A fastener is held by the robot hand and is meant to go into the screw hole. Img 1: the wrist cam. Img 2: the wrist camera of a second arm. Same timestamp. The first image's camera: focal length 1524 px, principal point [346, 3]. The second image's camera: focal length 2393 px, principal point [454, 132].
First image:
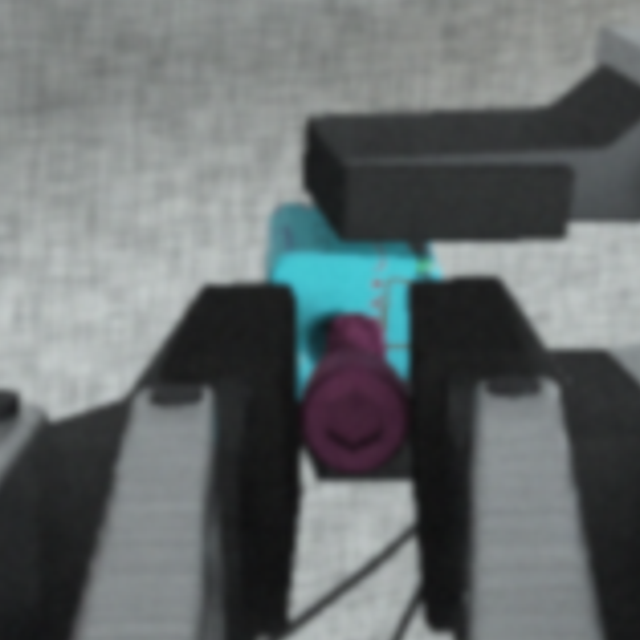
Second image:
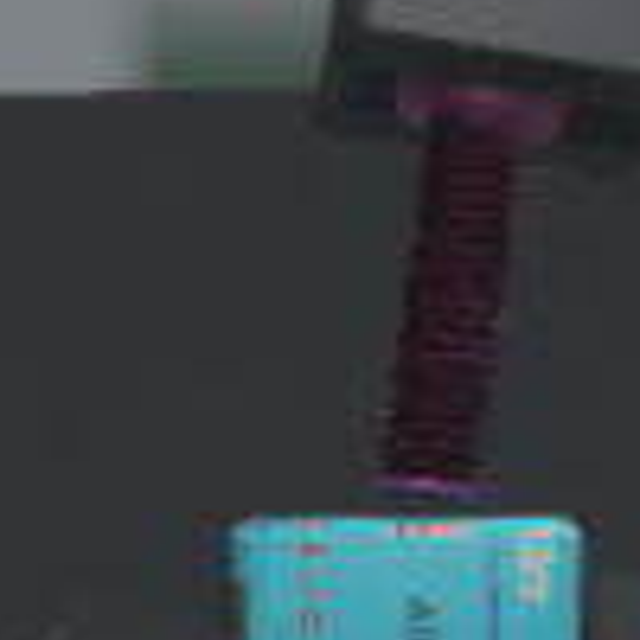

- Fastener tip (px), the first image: [356, 339]
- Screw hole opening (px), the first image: [335, 350]
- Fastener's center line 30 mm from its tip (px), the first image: [354, 409]
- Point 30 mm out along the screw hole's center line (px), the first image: [348, 457]
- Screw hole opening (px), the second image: [391, 521]
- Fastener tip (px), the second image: [426, 493]
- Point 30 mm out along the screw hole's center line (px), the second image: [392, 110]
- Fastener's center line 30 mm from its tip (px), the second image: [482, 88]
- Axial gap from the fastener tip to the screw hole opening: 0.002 m
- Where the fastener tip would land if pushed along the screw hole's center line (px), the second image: [426, 522]
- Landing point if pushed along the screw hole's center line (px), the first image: [355, 333]
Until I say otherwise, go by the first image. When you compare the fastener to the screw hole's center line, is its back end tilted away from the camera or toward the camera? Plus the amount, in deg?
Toward, 9°
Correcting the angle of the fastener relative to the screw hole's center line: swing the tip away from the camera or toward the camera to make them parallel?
Toward
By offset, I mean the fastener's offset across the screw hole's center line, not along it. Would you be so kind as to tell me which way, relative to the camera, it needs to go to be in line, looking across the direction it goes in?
Away from the camera
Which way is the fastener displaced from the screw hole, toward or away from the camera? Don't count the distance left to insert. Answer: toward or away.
toward
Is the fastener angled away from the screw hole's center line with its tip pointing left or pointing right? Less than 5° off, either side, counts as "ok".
ok
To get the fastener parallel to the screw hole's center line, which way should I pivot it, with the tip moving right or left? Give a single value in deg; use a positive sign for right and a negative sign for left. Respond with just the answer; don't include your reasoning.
-3
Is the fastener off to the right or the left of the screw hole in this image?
The right
